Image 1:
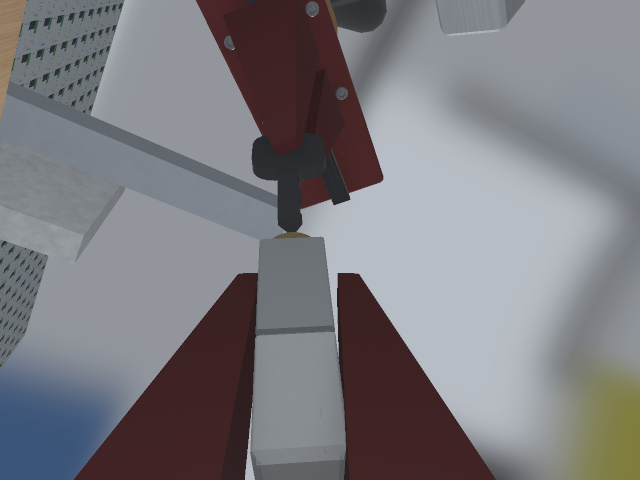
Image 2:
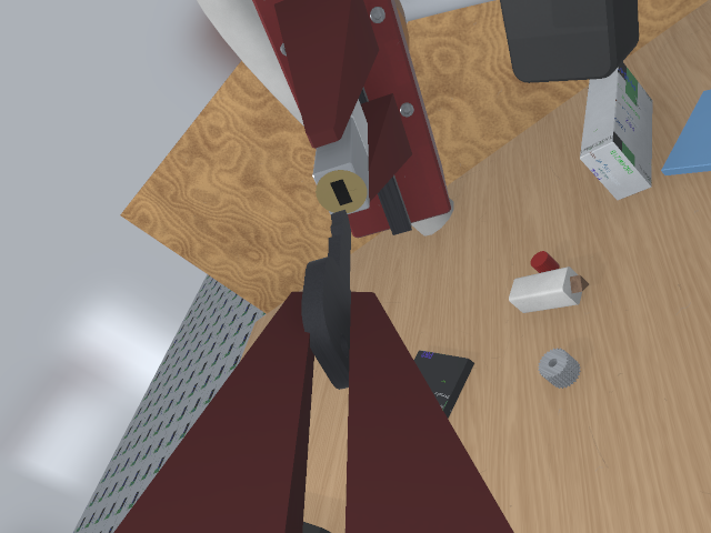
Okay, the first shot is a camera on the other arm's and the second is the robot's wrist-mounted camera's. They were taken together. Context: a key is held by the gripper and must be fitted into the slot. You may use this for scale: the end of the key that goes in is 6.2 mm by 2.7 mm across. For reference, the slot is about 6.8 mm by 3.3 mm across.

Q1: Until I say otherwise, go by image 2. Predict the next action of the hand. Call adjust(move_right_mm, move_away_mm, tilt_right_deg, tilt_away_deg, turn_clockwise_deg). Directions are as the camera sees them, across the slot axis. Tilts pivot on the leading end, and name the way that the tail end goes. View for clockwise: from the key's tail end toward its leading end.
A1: adjust(-0.2, 0.1, 0, 0, 0)
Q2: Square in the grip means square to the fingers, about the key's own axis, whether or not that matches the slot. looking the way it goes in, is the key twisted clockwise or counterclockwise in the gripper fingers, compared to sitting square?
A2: counterclockwise
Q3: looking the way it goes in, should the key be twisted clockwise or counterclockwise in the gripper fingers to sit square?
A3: clockwise
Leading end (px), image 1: (291, 227)
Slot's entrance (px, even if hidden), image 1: (292, 254)
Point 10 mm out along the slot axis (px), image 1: (291, 226)
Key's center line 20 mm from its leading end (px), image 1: (289, 181)
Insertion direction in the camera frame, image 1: [0.07, 0.63, -0.78]
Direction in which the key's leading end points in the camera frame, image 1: [0.07, 0.62, -0.78]
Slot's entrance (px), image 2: (341, 192)
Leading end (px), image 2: (341, 214)
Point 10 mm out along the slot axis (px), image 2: (340, 216)
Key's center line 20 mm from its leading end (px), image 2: (338, 272)
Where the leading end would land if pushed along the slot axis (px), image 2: (342, 192)
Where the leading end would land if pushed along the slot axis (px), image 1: (292, 254)
